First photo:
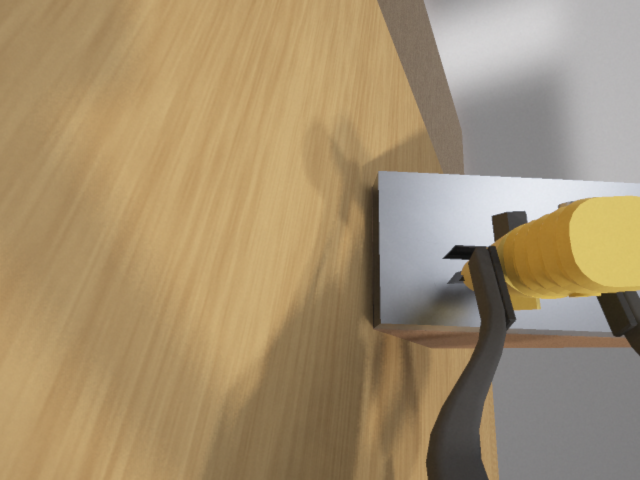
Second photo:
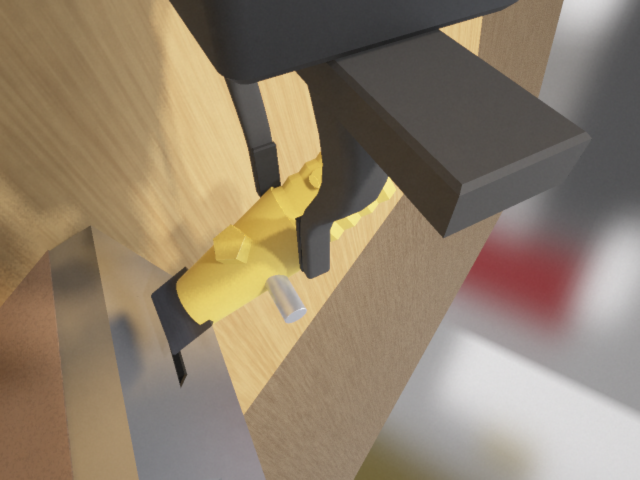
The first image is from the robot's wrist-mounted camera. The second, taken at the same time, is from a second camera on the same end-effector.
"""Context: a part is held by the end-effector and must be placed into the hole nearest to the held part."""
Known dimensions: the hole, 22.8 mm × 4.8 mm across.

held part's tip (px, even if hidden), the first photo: [474, 277]
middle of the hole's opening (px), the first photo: [474, 252]
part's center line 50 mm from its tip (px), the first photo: [550, 258]
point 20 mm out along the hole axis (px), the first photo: [498, 235]
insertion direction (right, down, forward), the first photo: [-0.04, 0.32, 0.95]
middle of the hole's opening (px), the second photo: [175, 352]
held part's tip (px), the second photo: [165, 325]
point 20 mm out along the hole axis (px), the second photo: [231, 318]
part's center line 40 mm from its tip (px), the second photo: [272, 240]
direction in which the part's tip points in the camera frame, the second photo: [-0.78, 0.61, 0.13]
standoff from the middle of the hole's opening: 5.1 mm
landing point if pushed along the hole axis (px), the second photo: [150, 334]
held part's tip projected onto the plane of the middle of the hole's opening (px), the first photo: [468, 280]
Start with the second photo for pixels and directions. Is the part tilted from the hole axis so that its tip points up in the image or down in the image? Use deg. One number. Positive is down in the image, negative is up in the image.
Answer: 6
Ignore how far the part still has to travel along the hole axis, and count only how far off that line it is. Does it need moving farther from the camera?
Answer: Yes.
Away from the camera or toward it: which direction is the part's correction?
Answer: Away from the camera.
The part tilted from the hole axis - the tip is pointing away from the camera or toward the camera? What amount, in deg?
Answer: away, 6 degrees
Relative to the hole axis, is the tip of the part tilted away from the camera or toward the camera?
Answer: away
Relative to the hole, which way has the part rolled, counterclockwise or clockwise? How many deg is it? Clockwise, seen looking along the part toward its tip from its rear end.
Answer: counterclockwise, 4 degrees
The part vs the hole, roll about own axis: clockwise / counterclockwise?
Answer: counterclockwise
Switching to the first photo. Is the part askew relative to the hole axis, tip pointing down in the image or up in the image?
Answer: up
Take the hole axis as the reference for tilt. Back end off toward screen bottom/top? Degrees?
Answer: Toward screen bottom, 8°
